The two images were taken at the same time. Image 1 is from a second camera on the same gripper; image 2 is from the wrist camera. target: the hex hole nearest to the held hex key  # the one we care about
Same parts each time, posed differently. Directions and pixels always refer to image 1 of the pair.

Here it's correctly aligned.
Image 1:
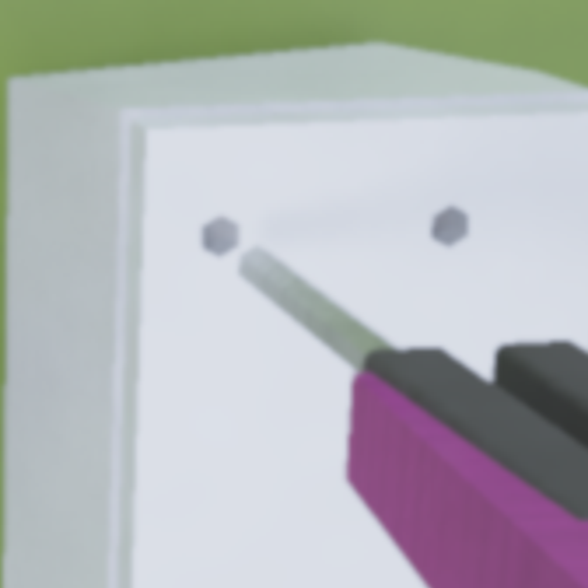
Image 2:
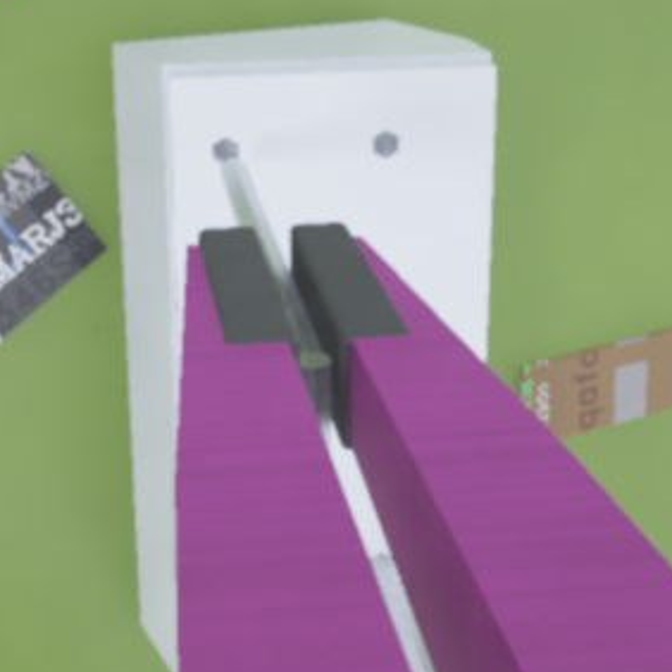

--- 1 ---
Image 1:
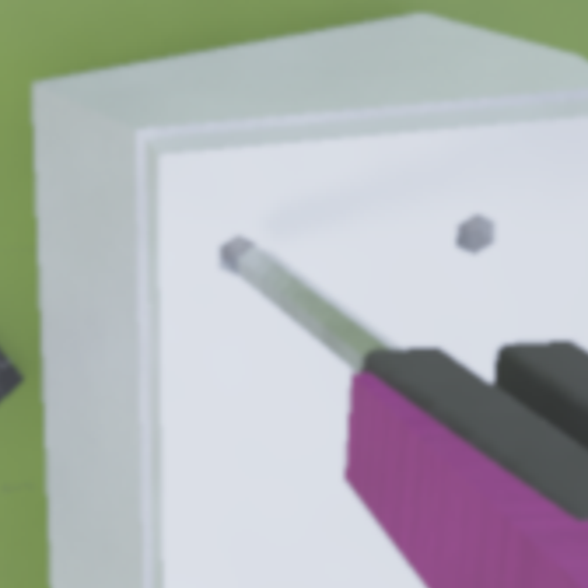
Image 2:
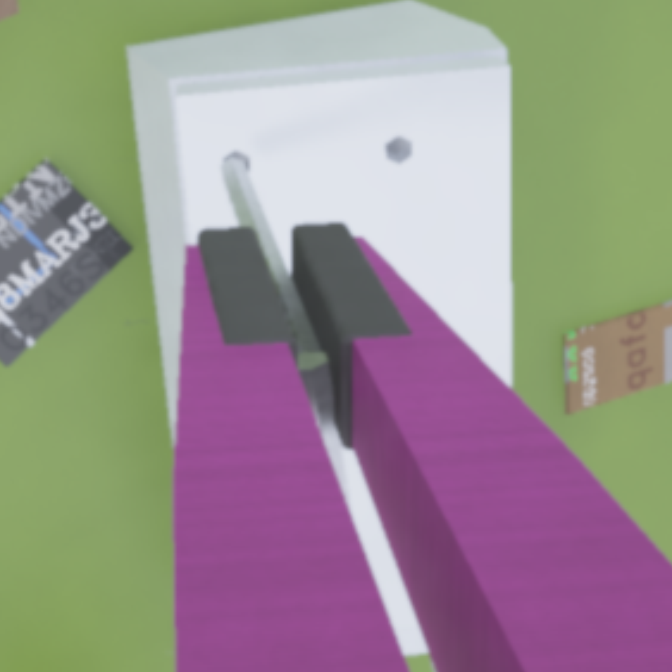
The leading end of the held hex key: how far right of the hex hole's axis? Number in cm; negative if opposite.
-0.10
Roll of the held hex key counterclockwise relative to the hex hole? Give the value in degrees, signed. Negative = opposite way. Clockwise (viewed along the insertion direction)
5
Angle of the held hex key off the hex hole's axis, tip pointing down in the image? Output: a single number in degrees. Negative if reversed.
5
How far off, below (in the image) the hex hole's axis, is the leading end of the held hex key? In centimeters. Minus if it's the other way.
-0.26
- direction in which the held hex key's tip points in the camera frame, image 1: [-0.10, -0.29, 0.95]
